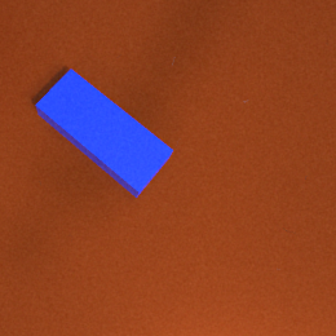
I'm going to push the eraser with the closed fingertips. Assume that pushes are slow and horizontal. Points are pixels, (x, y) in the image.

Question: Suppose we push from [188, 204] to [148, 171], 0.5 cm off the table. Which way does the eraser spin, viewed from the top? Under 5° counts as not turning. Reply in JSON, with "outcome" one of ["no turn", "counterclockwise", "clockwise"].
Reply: {"outcome": "no turn"}
